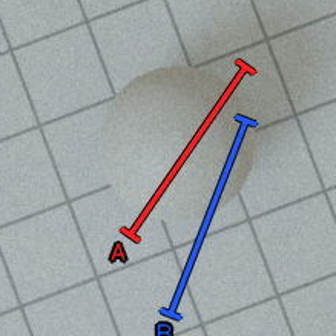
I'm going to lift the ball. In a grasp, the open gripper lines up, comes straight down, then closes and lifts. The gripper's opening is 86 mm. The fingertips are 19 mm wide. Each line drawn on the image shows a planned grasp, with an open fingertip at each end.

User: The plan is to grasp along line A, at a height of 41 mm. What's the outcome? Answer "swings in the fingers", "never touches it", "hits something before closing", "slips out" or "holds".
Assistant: holds
